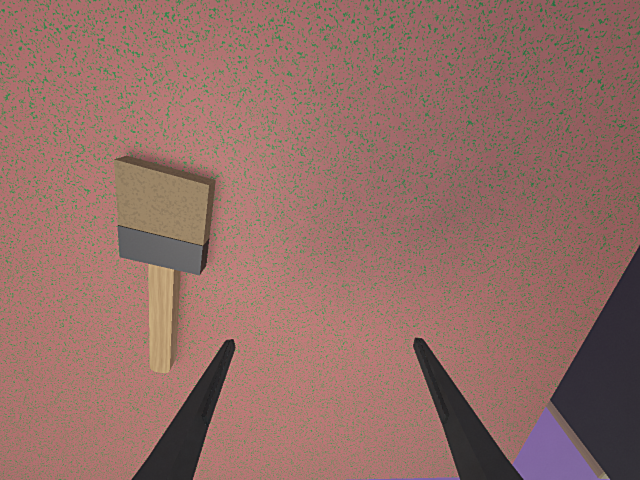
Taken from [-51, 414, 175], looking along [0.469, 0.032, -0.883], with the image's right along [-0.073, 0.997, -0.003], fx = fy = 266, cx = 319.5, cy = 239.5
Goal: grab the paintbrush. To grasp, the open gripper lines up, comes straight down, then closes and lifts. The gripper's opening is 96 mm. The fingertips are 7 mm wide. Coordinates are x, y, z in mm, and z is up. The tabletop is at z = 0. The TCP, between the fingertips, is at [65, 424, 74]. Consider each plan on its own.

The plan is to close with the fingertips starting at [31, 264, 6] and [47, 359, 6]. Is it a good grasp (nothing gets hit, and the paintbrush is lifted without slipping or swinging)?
Yes

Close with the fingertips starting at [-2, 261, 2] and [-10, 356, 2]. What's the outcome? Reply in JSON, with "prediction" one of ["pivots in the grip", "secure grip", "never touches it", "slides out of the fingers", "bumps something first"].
{"prediction": "slides out of the fingers"}

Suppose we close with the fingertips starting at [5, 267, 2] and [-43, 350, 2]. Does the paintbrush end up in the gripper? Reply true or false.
false

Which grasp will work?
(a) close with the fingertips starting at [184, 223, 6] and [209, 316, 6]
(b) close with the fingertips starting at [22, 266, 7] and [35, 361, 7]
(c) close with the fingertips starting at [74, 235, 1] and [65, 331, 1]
(b)

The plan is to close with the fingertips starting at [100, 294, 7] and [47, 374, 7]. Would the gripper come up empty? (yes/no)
yes

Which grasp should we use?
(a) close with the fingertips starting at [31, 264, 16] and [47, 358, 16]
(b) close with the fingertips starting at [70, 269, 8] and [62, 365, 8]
(b)

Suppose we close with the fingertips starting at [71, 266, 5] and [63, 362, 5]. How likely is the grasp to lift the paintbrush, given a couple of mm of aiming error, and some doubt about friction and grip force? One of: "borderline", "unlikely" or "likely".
likely
